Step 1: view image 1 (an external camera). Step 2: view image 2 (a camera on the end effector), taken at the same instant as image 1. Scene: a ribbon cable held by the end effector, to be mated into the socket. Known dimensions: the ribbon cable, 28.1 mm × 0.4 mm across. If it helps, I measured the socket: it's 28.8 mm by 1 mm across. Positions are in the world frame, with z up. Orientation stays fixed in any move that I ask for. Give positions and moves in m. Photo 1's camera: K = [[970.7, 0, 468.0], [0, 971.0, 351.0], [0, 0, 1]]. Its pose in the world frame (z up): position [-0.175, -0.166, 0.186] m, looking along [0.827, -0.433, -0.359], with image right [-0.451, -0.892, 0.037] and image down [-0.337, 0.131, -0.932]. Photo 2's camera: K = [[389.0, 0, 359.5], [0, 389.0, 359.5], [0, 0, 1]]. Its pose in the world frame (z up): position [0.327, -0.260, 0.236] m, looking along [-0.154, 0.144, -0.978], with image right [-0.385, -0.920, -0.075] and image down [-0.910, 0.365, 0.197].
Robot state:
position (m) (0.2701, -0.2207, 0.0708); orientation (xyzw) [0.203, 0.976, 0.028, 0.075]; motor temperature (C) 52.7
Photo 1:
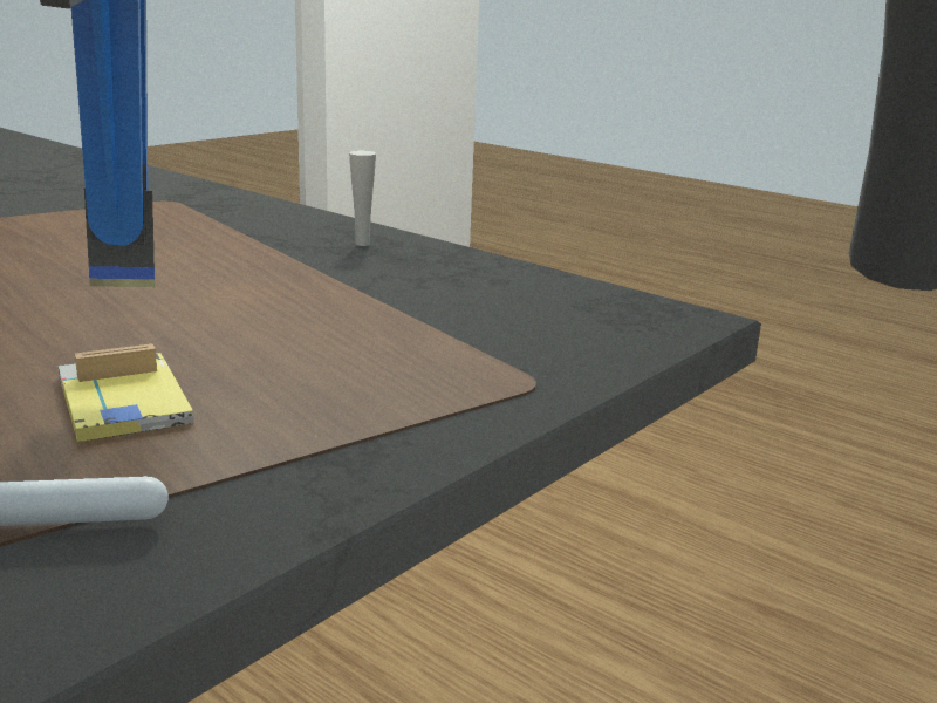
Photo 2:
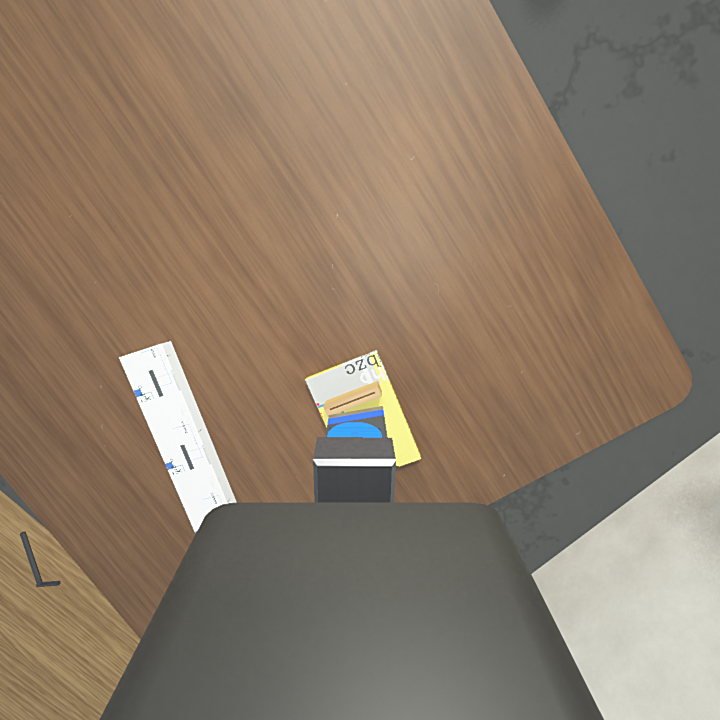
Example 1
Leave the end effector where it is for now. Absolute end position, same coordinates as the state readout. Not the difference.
(0.2701, -0.2207, 0.0708)

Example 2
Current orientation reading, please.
[0.203, 0.976, 0.028, 0.075]
